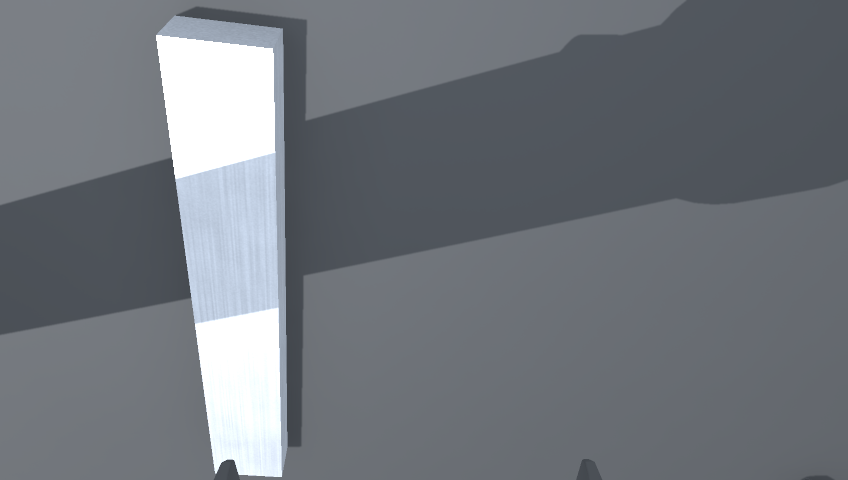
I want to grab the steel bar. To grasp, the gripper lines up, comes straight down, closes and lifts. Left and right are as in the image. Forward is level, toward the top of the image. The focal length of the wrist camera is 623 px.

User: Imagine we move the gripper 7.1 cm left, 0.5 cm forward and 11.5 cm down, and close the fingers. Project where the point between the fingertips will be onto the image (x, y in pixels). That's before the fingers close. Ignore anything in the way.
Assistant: (214, 180)

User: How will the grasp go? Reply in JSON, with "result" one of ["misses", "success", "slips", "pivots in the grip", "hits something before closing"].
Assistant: {"result": "pivots in the grip"}
